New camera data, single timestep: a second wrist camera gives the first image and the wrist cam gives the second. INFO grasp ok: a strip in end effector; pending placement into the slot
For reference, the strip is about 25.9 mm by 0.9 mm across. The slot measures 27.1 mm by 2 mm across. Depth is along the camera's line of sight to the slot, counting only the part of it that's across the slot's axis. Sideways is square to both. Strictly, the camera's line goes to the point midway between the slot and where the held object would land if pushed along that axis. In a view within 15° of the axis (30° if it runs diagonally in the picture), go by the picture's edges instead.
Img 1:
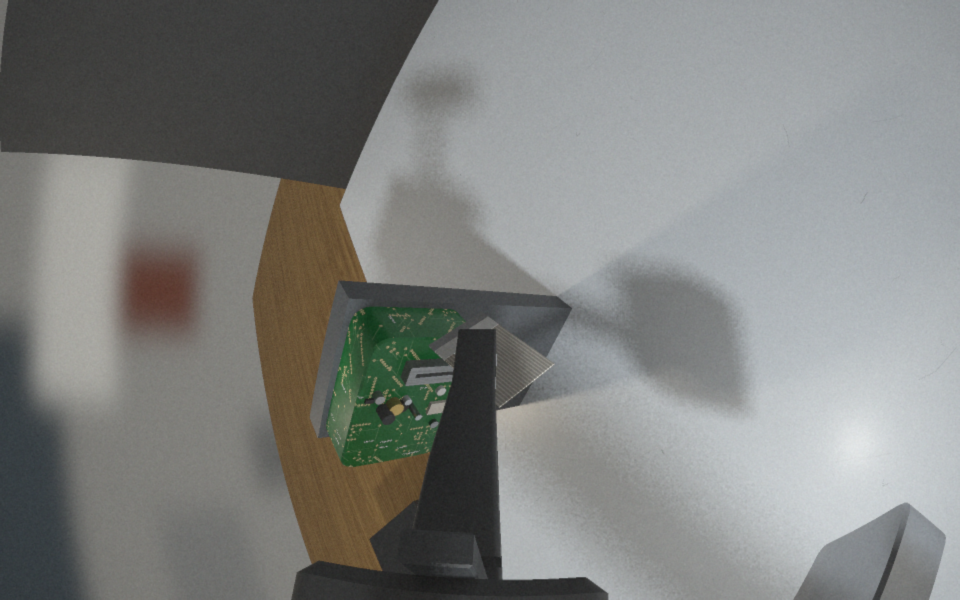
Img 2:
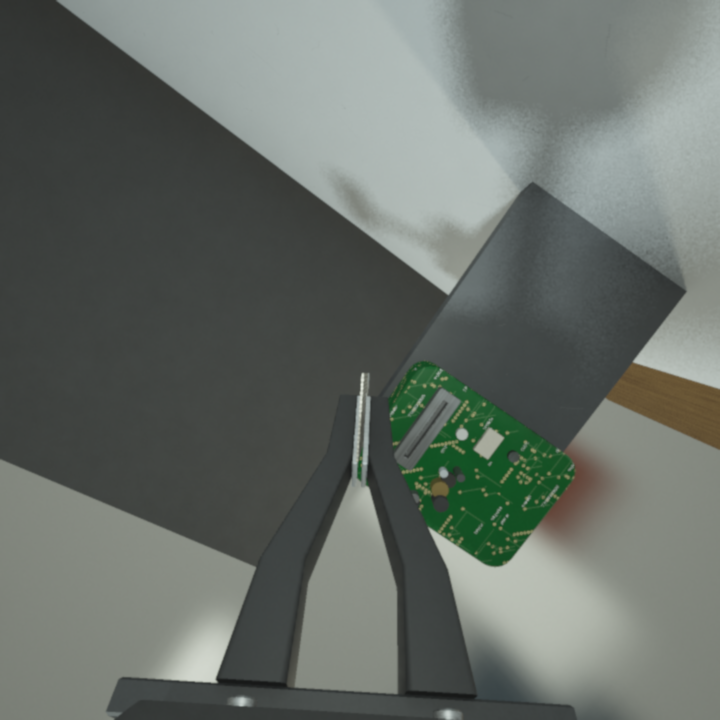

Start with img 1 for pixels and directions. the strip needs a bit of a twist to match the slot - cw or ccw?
cw

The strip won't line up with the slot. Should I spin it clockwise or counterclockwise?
Spin it 31° clockwise.

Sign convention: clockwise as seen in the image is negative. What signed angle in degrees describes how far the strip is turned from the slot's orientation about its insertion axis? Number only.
31

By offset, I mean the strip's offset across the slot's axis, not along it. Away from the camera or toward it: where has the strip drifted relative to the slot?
Toward it

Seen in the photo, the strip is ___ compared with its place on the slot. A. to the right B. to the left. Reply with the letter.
A

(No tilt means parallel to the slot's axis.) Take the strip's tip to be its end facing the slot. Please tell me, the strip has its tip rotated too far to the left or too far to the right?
Too far to the left.
